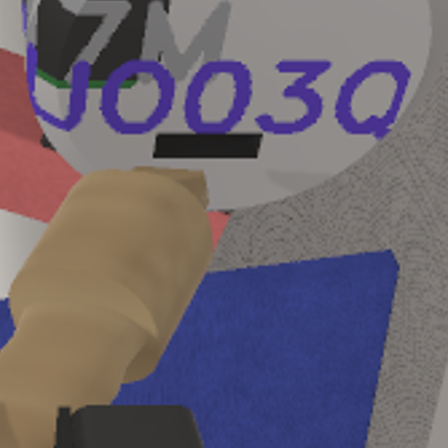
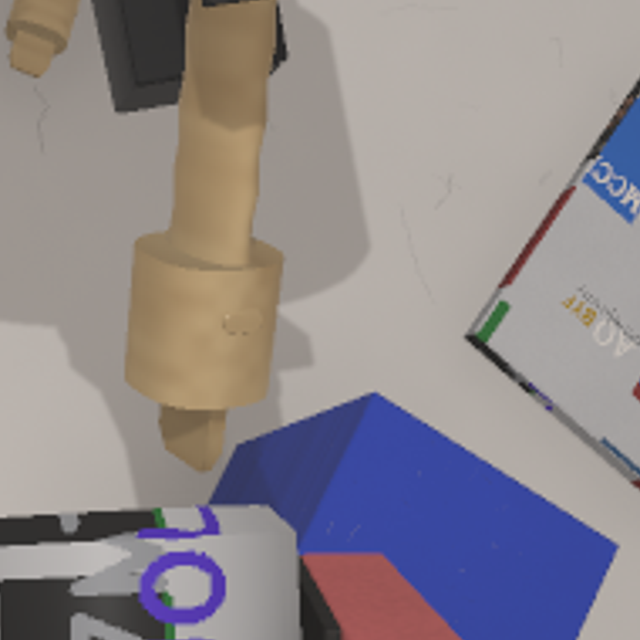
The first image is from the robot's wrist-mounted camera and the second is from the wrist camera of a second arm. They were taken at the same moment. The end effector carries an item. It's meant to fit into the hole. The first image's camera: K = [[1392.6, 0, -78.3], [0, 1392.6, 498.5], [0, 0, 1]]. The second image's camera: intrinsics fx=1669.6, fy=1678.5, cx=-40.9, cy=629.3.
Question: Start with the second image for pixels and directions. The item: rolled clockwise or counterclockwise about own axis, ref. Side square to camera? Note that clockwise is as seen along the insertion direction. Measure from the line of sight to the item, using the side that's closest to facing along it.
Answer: counterclockwise

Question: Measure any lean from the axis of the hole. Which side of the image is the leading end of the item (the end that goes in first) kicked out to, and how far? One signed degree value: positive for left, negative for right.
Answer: 7.6°

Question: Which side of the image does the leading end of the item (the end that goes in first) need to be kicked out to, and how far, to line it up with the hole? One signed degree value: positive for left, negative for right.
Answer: -7.6°

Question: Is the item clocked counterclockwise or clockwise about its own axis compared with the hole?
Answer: counterclockwise

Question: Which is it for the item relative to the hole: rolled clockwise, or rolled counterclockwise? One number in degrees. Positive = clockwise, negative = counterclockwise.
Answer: -16.3

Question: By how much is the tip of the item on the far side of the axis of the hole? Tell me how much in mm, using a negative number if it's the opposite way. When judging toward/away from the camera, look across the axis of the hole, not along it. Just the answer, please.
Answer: -3.6

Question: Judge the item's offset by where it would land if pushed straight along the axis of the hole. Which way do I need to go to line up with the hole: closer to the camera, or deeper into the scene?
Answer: Deeper into the scene.

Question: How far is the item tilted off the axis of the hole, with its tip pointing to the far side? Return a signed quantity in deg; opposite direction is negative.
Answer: 25.5

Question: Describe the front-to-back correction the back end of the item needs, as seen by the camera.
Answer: Leaning away from the camera
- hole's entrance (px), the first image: (207, 145)
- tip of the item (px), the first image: (171, 174)
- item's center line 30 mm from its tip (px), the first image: (18, 437)
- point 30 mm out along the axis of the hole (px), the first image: (258, 428)
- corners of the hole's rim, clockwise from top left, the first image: (156, 132), (263, 132), (257, 157), (152, 157)
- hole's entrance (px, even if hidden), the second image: (185, 510)
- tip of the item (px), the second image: (187, 459)
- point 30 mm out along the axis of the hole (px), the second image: (170, 168)
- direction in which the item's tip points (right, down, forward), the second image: [-0.03, 0.88, 0.48]
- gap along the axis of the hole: 4.3 mm
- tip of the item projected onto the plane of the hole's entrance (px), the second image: (190, 509)
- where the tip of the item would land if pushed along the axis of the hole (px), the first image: (165, 138)

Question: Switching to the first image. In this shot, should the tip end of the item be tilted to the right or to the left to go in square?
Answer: It should be tilted to the left.

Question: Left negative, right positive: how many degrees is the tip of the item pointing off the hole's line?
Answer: 25.6°
